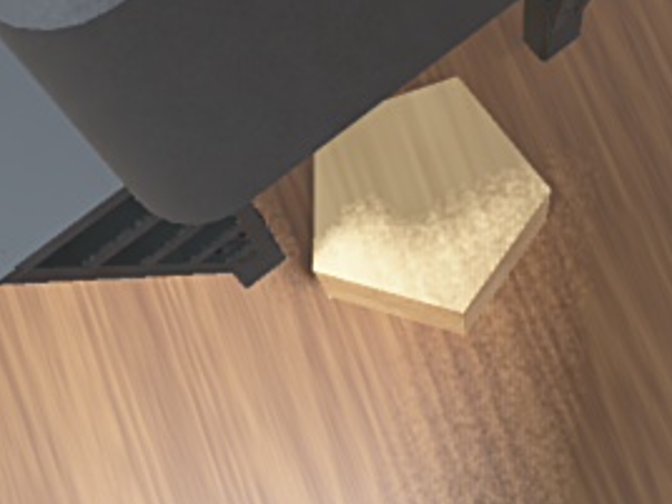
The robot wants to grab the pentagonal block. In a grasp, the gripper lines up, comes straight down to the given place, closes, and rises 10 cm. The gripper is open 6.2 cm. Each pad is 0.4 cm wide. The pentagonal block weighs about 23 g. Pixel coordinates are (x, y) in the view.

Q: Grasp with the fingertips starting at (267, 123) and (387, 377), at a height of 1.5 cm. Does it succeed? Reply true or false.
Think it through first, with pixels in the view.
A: Way in: clear.
The fingers overlap it by 0.7 cm from their tips.
They only catch its edge, so the first finger pushes it aside.
Answer: false
